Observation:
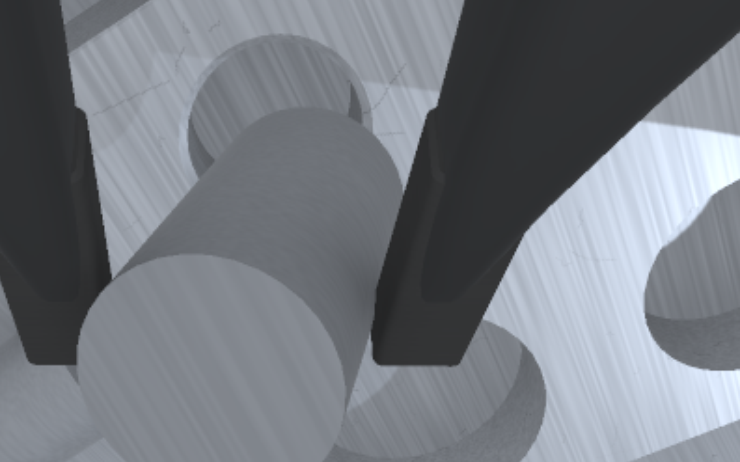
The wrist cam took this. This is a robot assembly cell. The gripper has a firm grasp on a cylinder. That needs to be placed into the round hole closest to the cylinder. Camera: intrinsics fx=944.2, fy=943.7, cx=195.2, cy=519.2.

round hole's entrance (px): [275, 139]
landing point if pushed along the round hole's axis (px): [294, 150]
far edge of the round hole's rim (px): [288, 222]
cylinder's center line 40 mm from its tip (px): [228, 348]
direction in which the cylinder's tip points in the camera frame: [0.28, -0.59, 0.76]
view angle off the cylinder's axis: 22 deg
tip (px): [305, 210]
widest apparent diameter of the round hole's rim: 183 px
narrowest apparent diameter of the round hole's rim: 173 px
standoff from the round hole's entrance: 21.4 mm
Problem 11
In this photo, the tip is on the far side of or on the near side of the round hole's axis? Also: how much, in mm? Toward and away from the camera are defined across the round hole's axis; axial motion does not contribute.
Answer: far side, 2.2 mm
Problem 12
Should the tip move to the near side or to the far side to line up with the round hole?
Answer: near side
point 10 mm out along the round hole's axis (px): [278, 165]
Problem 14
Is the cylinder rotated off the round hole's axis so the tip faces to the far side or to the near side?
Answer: far side
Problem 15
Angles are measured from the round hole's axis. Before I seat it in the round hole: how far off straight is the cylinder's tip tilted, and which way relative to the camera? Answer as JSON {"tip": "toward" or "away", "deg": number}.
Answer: {"tip": "away", "deg": 7}
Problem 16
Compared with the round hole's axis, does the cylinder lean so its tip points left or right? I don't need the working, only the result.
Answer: right
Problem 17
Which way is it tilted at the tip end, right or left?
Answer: right
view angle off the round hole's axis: 20 deg
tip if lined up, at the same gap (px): [283, 198]
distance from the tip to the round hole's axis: 3.3 mm
